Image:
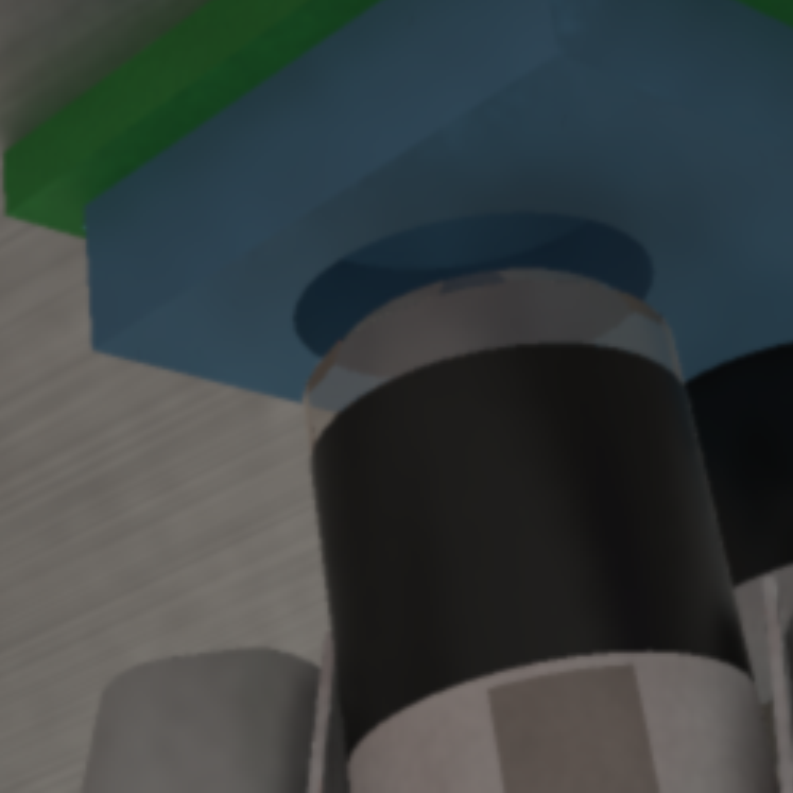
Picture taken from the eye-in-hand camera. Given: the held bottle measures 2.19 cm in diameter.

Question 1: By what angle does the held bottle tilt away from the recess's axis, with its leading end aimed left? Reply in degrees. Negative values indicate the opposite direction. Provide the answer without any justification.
1
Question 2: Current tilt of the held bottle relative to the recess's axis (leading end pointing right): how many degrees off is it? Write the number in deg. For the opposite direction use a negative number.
-1
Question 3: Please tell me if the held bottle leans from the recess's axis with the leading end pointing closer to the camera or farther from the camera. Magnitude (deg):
Farther, 4°
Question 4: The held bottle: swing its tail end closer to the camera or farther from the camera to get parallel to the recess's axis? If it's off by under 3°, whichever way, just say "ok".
Farther
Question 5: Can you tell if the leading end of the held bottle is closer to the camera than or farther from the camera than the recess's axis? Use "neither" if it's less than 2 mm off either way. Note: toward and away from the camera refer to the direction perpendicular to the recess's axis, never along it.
Closer
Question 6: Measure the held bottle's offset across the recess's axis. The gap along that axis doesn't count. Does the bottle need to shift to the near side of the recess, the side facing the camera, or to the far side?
far
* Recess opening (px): (475,301)
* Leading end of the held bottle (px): (485,349)
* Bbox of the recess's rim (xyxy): [293, 213, 653, 379]
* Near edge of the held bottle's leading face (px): (473,274)
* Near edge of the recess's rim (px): (462,217)
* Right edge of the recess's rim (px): (653,272)
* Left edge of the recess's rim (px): (295,329)
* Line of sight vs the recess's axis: 64°
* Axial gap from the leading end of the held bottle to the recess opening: 7.3 mm
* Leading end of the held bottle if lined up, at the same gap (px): (491,406)
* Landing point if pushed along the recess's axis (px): (468,240)
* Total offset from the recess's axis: 8.4 mm
